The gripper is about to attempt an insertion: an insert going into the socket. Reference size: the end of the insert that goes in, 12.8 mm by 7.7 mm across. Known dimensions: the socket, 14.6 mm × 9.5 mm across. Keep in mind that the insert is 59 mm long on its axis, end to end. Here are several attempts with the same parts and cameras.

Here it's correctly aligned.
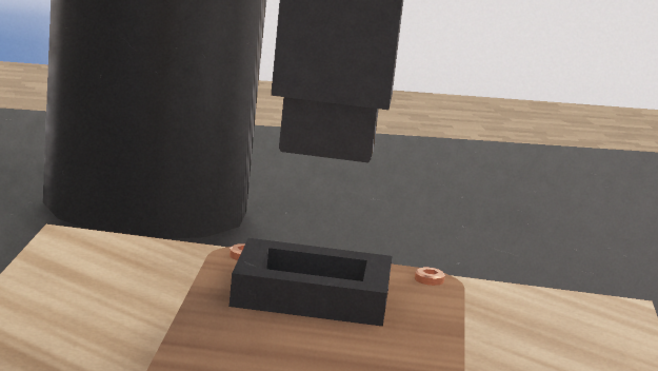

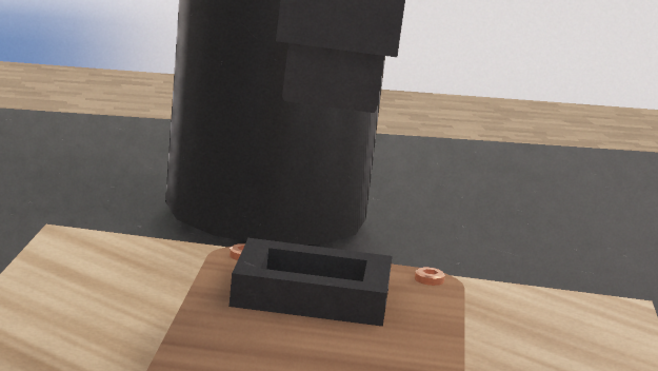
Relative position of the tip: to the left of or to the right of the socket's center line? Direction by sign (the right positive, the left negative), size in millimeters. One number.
-0.3

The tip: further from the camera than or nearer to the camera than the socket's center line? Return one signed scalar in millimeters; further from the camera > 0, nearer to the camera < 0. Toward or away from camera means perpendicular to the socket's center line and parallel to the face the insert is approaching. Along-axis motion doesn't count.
-3.3

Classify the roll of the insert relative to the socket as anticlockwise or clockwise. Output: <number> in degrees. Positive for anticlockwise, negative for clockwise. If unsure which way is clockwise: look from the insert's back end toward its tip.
3.8

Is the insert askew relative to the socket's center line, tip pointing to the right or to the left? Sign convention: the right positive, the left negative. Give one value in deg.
-1.3

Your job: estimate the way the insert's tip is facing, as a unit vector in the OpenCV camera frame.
[-0.13, 0.94, 0.31]
